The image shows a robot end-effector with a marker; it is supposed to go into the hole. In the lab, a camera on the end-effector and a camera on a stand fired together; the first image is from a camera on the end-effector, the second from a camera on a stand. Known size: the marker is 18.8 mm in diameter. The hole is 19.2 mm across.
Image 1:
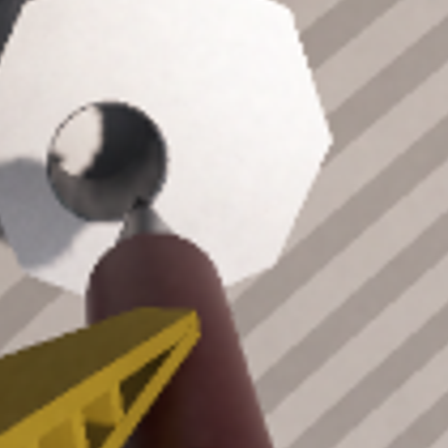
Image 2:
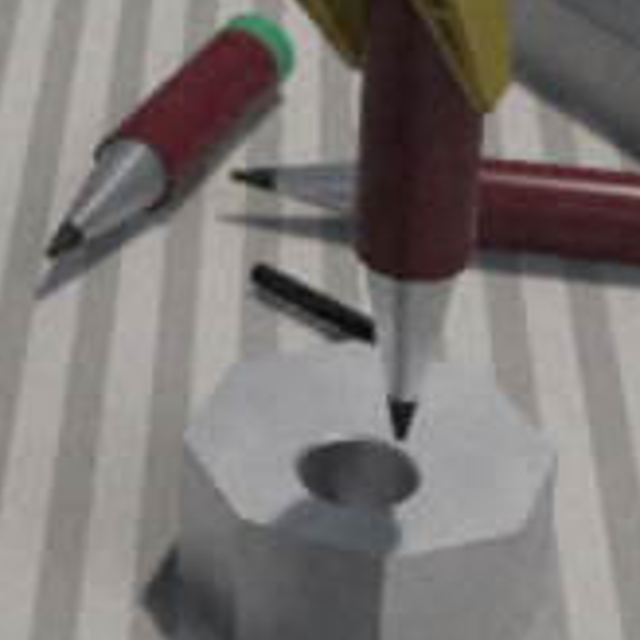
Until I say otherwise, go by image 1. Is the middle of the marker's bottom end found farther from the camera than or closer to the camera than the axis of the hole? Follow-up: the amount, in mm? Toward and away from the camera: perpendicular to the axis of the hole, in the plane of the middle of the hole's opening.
Farther, 6.2 mm

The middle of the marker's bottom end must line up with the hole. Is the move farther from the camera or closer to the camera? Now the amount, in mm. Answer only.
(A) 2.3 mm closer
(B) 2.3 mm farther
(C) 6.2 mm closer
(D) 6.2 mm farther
C
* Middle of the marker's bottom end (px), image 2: (400, 437)
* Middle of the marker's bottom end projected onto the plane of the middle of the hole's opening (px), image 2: (397, 473)
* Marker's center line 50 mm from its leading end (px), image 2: (416, 185)
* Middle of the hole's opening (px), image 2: (356, 471)

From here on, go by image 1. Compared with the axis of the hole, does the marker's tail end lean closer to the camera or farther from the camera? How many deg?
Farther, 1.3°
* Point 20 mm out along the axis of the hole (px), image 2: (363, 367)
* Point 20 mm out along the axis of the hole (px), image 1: (121, 196)
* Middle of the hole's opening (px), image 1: (108, 163)

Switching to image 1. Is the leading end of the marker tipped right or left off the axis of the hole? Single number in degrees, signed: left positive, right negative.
-5.5
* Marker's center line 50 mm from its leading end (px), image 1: (161, 336)
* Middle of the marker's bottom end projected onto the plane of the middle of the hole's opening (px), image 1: (135, 191)
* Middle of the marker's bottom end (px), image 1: (140, 202)
